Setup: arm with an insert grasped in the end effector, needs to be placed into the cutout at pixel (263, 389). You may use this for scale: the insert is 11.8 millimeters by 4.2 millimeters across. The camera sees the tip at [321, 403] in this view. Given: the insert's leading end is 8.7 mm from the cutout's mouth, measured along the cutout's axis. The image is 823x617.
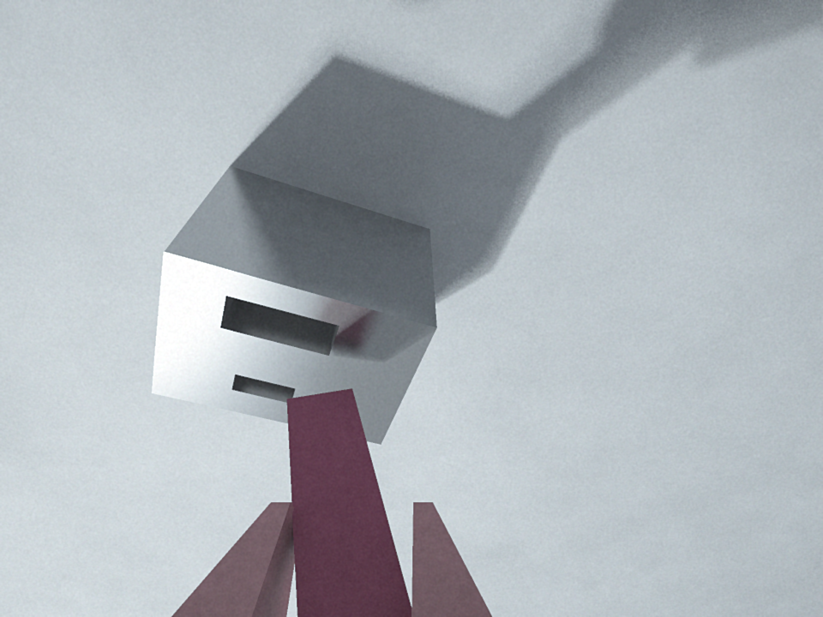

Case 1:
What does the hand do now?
Tilt the insert's tail end 9° left and 16° to the far side, pivoting on its tip. Twist it 20° clockwise, as seen from its tail end. Move the insert 11 mm left and 9 mm to the far side. Then slide it straight in.

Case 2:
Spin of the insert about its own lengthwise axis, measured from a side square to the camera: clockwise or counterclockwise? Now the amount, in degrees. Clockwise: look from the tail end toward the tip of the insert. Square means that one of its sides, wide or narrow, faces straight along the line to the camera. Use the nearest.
clockwise, 2°
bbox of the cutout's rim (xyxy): [231, 374, 295, 403]
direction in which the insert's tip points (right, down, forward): [-0.24, -0.37, 0.90]
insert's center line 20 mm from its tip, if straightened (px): [303, 500]
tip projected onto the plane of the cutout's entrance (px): [327, 370]
